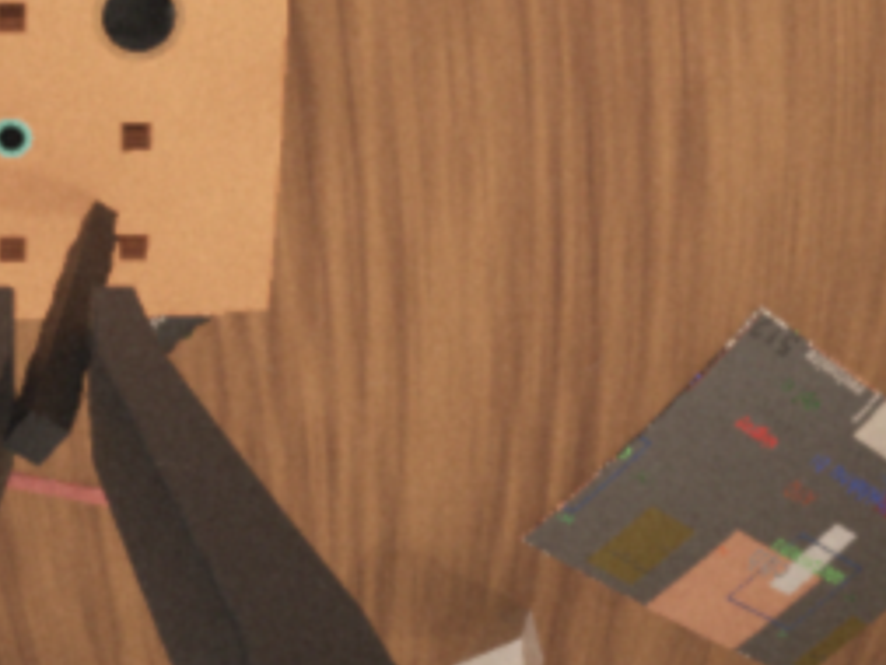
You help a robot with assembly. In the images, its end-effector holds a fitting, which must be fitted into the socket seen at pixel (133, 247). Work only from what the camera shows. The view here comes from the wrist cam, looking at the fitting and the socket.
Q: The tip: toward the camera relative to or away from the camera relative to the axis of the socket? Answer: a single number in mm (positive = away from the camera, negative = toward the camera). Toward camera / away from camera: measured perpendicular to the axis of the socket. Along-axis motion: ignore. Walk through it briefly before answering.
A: Tip at x=100, y=215, socket at x=133, y=247
Gap along the axis ≈ 4.7 mm
Pushed straight in, it lands at x=99, y=206
Its miss has a component of 46.6 px toward the camera
Scale that way ≈ 4.05 px/mm
Offset = 46.6 / 4.05 = 11.5 mm
Answer: -11.5
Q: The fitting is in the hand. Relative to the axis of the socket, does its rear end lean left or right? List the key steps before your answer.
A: Tip at x=100, y=215
50 mm back along its center line: x=66, y=336
If it were straight, that would be at x=119, y=336
The difference has a component of 52.3 px left
At about 6.21 px/mm, that's 52.3 / 6.21 = 8.4 mm
Its rear end leans asin(8.4 / 50) = 10° that way, so its tip points right
Answer: Left
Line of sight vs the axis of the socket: 27 degrees
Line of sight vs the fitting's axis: 25 degrees
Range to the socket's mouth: 21.3 cm
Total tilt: 10 degrees
